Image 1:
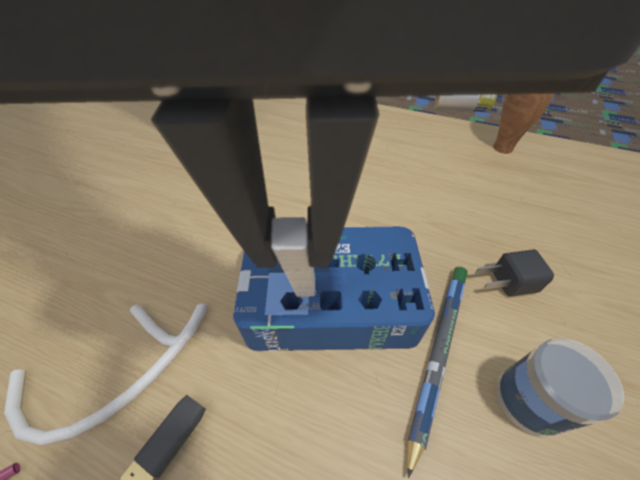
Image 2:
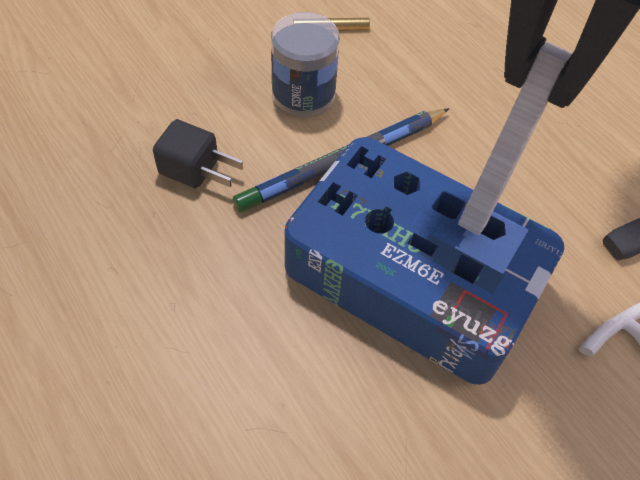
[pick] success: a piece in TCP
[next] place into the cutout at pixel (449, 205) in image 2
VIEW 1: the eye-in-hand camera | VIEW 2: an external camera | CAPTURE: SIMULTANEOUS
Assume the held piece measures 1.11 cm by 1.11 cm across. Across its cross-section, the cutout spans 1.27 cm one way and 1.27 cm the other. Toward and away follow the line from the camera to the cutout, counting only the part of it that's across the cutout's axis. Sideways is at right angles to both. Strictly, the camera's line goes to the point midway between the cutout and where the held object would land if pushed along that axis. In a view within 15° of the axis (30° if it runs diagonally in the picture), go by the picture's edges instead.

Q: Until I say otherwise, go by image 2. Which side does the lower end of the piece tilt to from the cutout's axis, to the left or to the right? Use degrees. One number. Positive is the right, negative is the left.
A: -4.2
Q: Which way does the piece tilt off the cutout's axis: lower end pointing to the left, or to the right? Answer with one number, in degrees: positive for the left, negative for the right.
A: 4.2
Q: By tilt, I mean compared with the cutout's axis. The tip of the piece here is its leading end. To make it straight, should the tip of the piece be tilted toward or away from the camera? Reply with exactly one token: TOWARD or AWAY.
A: AWAY
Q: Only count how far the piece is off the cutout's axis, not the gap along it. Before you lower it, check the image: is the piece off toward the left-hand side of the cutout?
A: No
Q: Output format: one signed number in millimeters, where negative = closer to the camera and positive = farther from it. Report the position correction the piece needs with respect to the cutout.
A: 9.3
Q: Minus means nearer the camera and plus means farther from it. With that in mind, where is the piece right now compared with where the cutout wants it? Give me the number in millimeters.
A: -9.3 mm
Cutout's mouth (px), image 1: (330, 300)
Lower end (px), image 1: (305, 286)
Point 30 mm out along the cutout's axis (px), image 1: (331, 271)
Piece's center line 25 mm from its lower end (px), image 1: (302, 277)
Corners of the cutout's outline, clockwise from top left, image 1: (319, 291), (341, 290), (342, 309), (320, 310)
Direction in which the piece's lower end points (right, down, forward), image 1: [0.02, 0.33, 0.95]
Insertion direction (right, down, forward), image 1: [0.01, 0.63, 0.78]
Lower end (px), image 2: (472, 224)
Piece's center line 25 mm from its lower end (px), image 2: (492, 182)
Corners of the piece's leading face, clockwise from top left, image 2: (465, 213), (486, 224), (478, 235), (457, 224)
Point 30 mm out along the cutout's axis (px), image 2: (461, 166)
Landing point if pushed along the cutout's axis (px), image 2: (470, 229)
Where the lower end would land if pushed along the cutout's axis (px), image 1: (306, 290)
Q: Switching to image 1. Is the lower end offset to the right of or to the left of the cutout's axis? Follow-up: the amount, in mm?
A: 14.5 mm left
